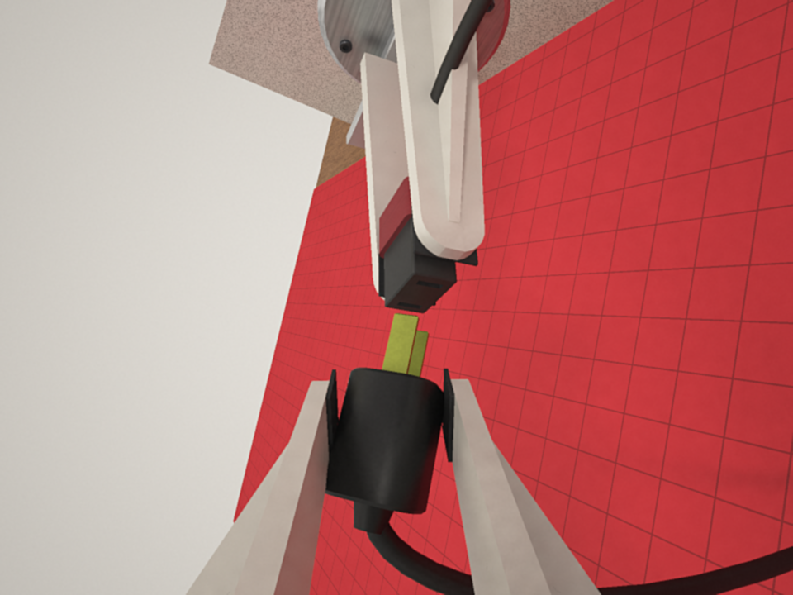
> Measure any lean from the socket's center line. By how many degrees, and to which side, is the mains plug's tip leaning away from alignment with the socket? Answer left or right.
13.3 degrees, right

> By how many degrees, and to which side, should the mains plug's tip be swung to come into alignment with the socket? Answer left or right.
13.3 degrees, left

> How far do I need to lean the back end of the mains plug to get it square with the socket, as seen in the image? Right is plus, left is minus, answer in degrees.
13.3°

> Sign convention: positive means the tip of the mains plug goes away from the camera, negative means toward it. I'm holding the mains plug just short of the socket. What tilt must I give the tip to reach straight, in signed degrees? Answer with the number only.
7.1

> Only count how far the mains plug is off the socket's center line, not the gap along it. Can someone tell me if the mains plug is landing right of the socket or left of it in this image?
It's landing left of it.

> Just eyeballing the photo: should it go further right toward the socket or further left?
It should go further right.

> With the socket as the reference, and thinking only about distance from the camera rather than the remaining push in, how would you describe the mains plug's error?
Further from the camera than the target
